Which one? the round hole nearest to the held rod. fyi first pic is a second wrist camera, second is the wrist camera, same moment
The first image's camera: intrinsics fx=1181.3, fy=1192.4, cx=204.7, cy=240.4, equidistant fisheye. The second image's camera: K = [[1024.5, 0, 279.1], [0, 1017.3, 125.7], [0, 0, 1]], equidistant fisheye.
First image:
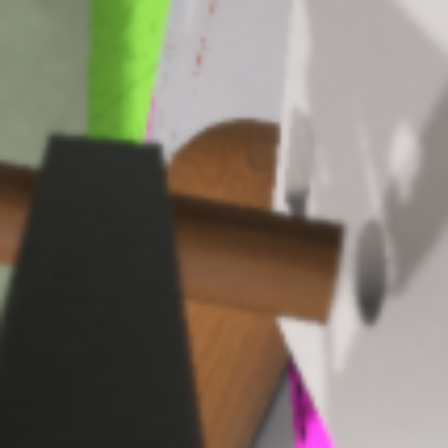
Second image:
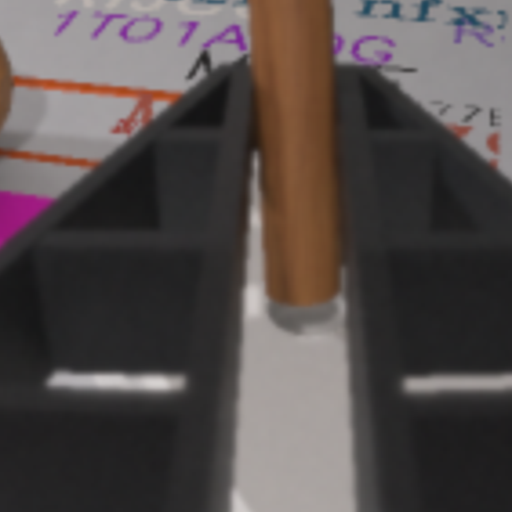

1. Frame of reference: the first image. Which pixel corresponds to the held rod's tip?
[334, 274]
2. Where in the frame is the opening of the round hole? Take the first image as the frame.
[369, 270]
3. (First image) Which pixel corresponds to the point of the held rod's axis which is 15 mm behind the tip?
[155, 241]
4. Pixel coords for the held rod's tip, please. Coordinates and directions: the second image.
[303, 288]
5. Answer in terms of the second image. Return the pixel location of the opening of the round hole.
[309, 307]
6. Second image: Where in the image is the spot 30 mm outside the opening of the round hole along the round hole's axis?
[311, 71]
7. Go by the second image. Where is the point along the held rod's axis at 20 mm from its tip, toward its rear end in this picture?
[295, 115]
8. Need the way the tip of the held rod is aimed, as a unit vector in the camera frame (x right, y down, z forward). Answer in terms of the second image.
[0.05, 0.95, 0.30]
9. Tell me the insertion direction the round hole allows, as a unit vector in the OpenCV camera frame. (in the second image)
[0.01, 0.85, 0.53]
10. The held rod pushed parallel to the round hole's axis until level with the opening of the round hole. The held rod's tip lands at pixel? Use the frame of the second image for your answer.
[303, 307]
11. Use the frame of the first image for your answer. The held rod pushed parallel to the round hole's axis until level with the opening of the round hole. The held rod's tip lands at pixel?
[367, 275]
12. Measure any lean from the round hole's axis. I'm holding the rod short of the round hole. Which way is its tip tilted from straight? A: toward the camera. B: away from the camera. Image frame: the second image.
A
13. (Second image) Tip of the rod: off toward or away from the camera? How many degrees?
Toward, 14°
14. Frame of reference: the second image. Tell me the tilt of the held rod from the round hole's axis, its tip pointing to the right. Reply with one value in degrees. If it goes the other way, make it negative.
3
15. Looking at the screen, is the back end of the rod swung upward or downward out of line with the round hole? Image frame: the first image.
upward
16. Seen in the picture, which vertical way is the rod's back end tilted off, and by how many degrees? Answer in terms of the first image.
Up, 10°
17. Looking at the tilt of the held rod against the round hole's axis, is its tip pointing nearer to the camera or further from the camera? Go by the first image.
nearer
